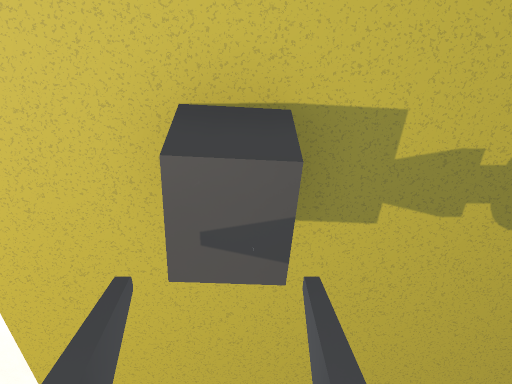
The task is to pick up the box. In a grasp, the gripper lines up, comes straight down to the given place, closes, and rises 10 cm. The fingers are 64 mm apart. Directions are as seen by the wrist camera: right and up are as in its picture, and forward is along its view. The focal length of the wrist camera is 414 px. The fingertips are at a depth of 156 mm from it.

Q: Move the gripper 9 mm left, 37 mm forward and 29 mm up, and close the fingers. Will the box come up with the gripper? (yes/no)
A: no

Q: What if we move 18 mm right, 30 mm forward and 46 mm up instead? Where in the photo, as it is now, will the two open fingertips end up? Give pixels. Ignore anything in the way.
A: [192, 164] and [336, 165]
